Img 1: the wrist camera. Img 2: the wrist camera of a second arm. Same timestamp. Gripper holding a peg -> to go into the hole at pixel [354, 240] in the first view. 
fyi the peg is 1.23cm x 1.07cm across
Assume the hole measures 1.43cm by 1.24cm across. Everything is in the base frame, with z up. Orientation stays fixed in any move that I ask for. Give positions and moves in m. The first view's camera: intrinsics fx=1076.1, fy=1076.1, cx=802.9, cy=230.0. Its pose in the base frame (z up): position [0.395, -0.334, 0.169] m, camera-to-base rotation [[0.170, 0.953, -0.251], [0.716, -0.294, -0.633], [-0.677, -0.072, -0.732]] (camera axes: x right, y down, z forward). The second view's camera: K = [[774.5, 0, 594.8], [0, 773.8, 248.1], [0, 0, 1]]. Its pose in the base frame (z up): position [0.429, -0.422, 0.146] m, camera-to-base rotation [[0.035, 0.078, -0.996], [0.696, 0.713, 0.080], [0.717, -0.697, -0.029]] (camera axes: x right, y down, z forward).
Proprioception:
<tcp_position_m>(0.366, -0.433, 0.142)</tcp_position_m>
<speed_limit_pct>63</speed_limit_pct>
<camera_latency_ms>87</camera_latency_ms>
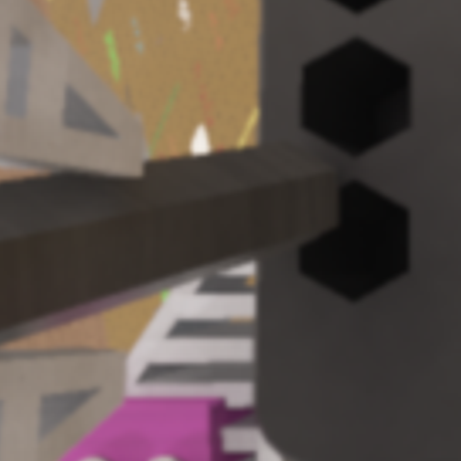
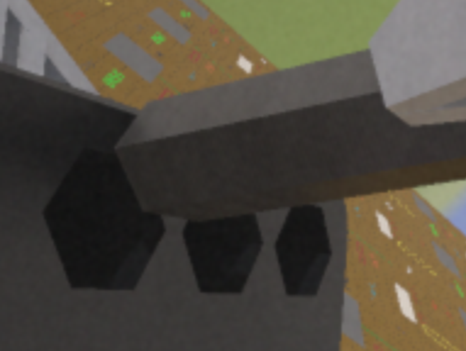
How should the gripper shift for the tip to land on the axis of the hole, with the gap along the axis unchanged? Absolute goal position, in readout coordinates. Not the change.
(0.372, -0.430, 0.137)
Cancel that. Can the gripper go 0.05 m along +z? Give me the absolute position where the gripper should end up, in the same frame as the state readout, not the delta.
(0.366, -0.433, 0.192)
